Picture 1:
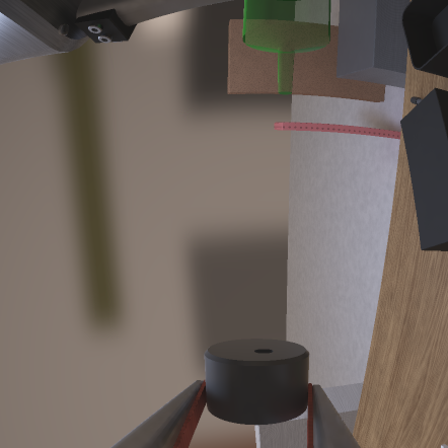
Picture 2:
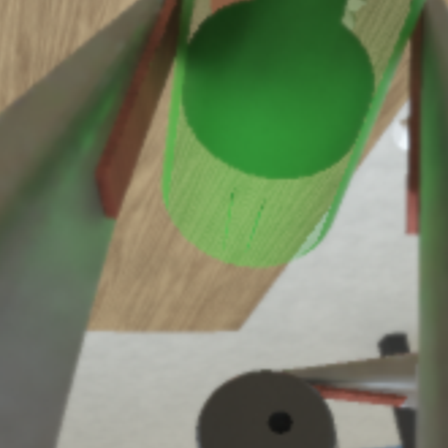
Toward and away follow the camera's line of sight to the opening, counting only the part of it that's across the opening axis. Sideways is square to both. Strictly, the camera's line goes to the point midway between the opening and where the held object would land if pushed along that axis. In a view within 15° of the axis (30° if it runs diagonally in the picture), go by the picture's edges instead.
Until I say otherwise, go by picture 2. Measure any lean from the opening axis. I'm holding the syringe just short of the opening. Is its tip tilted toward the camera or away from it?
Away from the camera.

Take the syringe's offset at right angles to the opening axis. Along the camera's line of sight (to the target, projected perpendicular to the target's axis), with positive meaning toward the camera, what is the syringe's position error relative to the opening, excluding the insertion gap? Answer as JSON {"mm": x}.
{"mm": -3}

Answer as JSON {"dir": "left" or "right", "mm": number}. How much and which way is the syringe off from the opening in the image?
{"dir": "right", "mm": 2}

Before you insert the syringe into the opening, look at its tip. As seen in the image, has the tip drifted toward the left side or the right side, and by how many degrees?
The left side, 13 degrees
